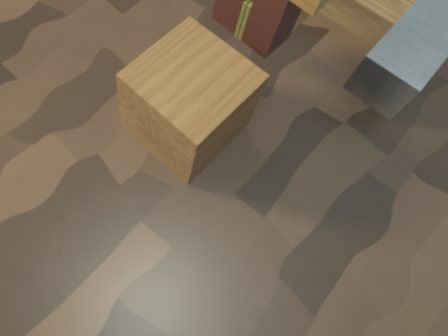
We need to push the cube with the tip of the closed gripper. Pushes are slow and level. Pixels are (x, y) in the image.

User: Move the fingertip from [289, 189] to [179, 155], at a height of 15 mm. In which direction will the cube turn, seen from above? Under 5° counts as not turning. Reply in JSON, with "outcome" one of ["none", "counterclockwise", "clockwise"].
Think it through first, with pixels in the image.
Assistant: In the image, it goes mostly left.
The center of mass is at [188, 102]. Projected to the push's height, it's at [187, 107].
The push's line passes below the center of mass.
Pushing left, below the center of mass, turns it clockwise.
Answer: {"outcome": "clockwise"}
